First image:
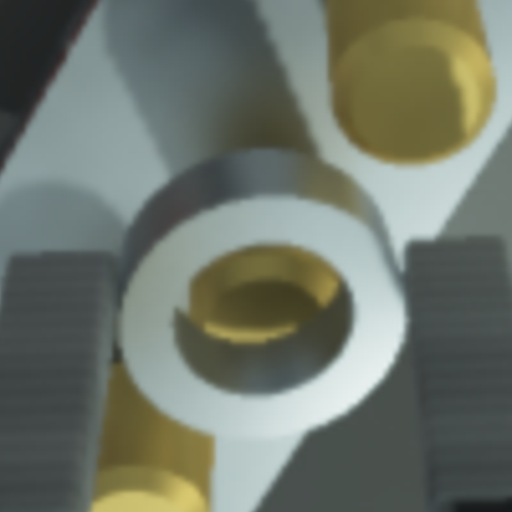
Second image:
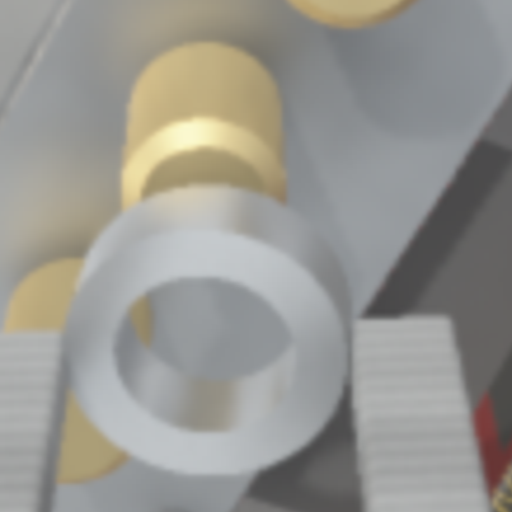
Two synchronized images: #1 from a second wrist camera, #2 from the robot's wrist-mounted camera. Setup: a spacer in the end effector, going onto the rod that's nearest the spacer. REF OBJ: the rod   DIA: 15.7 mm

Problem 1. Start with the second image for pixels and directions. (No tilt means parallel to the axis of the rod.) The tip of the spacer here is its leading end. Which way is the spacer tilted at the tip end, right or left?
Right
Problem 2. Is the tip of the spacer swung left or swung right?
It's swung right.
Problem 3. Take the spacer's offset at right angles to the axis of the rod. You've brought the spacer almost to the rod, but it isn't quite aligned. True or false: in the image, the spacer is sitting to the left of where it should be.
False
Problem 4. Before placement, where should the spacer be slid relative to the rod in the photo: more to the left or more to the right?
It should be slid more to the left.
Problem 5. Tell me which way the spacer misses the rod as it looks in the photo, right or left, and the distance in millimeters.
Right, 1.2 millimeters
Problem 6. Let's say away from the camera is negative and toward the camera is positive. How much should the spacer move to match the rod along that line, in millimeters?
+9.3 mm
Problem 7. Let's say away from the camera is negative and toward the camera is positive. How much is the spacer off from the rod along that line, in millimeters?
-9.3 mm
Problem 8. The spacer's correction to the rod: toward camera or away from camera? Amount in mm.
Toward camera, 9.3 mm.
